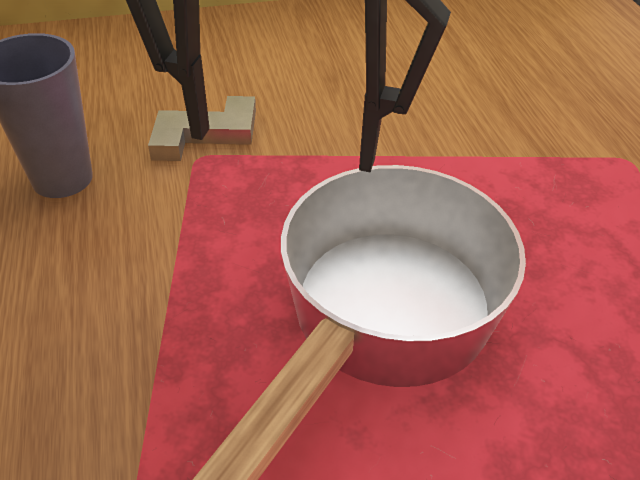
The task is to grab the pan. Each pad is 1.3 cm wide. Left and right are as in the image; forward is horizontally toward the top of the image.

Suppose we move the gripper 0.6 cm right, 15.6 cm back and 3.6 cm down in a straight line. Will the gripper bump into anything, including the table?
No.
